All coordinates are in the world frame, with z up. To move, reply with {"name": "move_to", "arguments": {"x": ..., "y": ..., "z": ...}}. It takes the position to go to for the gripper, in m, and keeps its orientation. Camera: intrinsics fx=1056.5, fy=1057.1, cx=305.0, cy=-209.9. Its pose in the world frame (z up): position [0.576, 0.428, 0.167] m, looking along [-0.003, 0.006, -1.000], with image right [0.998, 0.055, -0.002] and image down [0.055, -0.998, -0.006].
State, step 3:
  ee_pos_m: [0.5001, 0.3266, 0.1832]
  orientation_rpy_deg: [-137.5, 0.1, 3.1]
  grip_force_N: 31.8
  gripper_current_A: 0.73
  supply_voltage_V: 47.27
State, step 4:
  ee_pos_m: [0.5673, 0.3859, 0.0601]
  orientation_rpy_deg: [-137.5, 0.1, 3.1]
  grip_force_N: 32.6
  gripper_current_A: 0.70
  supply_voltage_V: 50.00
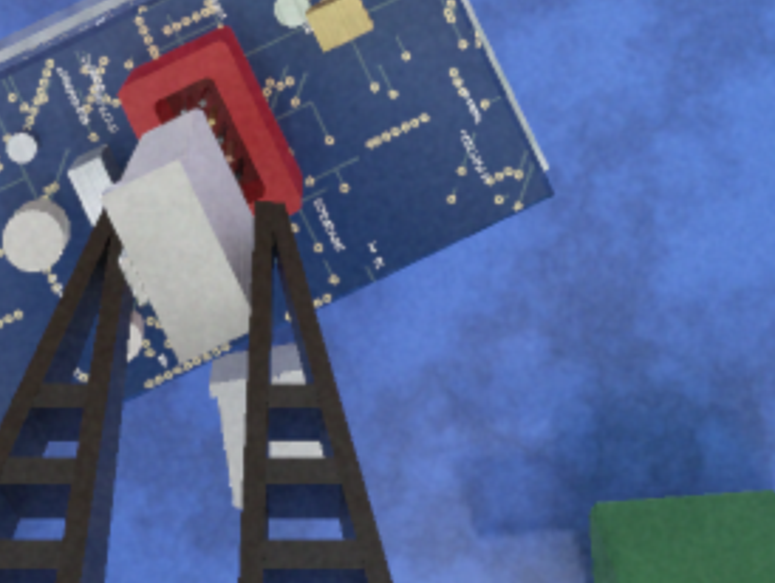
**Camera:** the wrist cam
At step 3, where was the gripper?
[0.5001, 0.3266, 0.1832]
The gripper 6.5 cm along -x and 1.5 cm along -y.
{"name": "move_to", "arguments": {"x": 0.5023, "y": 0.3709, "z": 0.0601}}
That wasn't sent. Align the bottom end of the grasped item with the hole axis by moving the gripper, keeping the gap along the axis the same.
{"name": "move_to", "arguments": {"x": 0.5673, "y": 0.3860, "z": 0.0601}}
